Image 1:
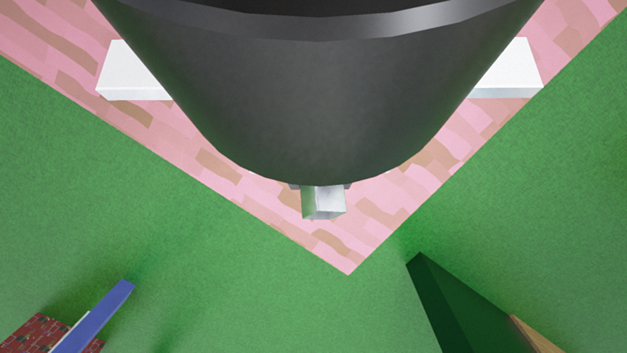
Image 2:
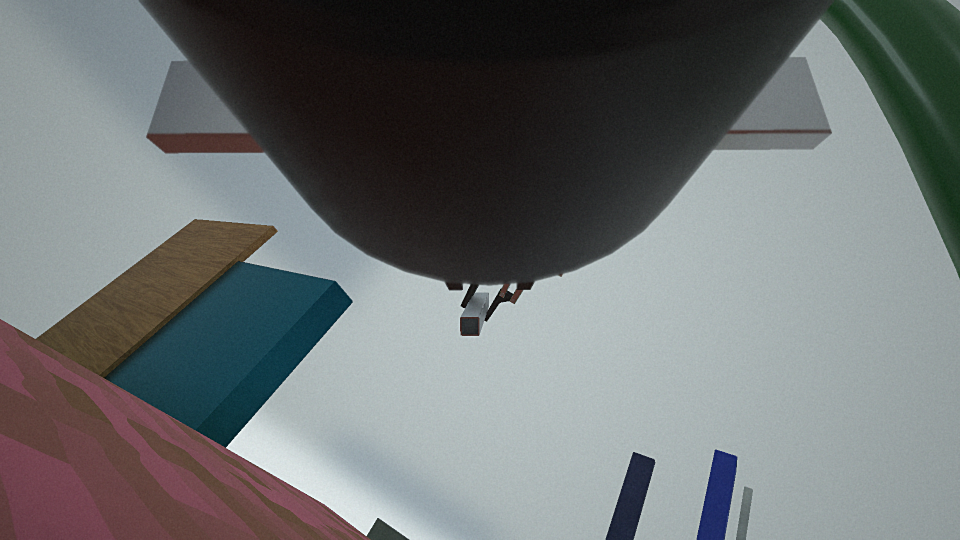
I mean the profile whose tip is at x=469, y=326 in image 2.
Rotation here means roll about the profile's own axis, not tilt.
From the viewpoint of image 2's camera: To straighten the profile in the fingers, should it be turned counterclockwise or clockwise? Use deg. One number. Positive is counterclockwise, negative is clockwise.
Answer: -30

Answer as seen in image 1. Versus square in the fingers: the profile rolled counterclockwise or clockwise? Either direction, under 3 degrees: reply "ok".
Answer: clockwise
